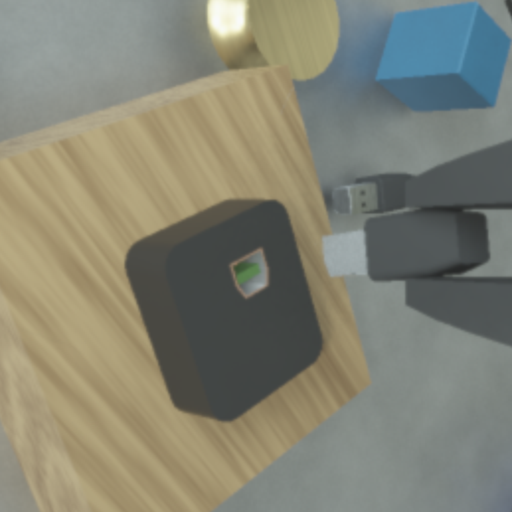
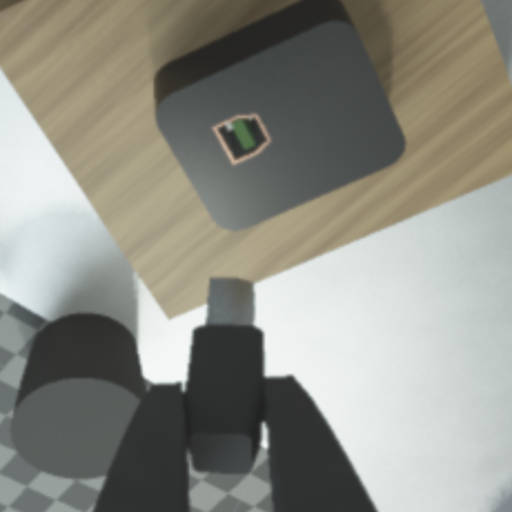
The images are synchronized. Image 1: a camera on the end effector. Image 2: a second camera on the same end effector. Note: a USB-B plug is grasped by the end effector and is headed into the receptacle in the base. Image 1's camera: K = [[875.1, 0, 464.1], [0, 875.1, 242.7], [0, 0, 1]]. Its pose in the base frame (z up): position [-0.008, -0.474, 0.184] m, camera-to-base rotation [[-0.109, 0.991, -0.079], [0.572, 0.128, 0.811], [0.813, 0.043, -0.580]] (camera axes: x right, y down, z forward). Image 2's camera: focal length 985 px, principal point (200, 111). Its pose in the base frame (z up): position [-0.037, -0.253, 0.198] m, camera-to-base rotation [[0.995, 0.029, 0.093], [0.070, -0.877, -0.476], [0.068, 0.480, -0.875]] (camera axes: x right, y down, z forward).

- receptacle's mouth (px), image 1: (251, 274)
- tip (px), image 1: (339, 256)
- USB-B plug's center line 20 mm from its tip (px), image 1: (420, 245)
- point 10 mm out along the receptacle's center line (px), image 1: (283, 277)
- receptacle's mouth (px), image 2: (243, 136)
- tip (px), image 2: (233, 294)
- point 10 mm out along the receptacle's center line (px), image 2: (249, 164)
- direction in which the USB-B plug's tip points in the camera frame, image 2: [0.08, -0.53, 0.84]
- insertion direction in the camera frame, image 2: [-0.07, -0.48, 0.87]
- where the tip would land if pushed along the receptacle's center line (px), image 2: (216, 180)
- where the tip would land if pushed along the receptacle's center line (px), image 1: (217, 247)

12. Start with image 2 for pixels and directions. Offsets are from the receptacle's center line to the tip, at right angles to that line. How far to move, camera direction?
9 mm toward the camera.

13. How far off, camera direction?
9 mm too far from the camera.

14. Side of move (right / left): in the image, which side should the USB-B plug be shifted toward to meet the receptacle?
Right

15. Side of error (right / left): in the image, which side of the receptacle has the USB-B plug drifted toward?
Left

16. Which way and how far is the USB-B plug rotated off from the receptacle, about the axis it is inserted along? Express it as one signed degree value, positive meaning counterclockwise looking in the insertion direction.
-22.7°

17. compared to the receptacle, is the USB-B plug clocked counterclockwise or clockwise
clockwise

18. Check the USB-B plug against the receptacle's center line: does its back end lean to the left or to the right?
left

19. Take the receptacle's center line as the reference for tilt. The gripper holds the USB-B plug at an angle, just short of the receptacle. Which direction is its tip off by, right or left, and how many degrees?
Right, 8.9 degrees
